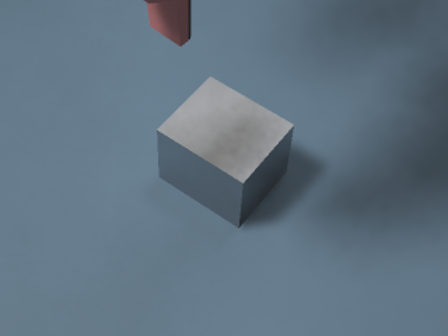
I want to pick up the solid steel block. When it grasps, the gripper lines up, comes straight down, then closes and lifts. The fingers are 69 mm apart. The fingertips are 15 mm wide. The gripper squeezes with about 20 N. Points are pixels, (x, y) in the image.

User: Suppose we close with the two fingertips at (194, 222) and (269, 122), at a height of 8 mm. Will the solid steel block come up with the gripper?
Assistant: Yes
